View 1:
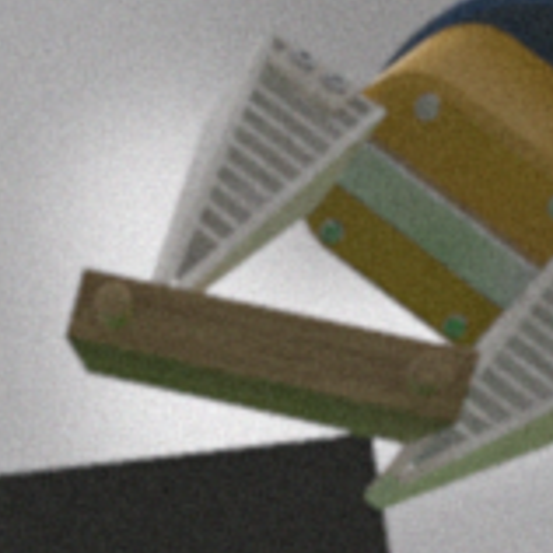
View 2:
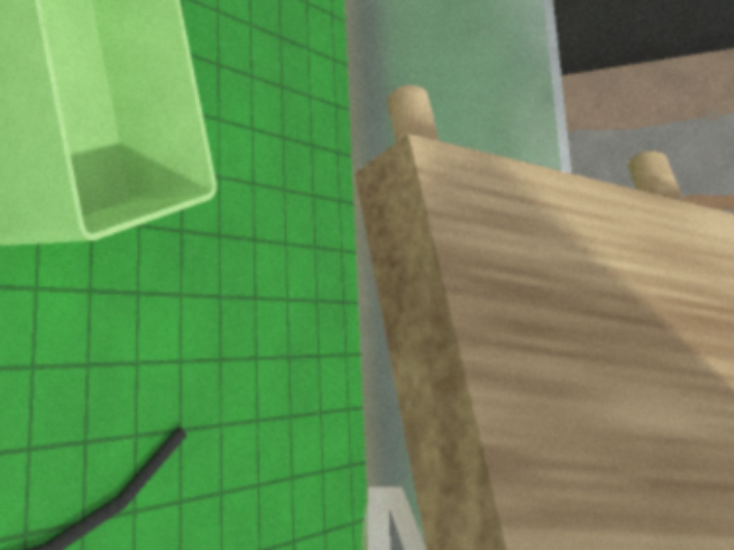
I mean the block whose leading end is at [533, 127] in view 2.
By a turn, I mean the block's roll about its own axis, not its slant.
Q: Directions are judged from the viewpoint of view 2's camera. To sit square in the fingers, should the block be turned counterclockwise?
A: Yes
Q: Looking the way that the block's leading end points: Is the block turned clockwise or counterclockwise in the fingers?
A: Clockwise
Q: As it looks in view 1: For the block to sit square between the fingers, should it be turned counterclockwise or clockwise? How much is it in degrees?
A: Clockwise, 25°
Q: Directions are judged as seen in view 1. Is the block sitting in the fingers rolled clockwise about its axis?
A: No
